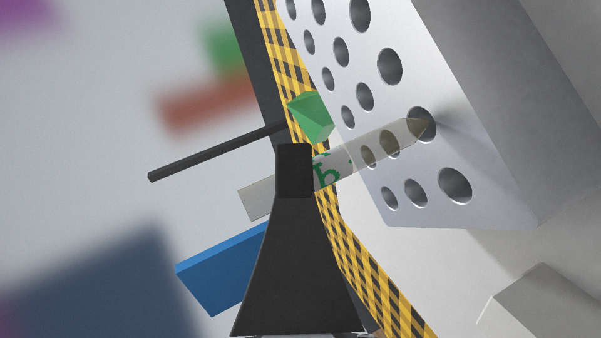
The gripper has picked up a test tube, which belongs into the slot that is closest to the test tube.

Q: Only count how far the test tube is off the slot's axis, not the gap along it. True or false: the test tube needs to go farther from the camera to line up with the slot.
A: True
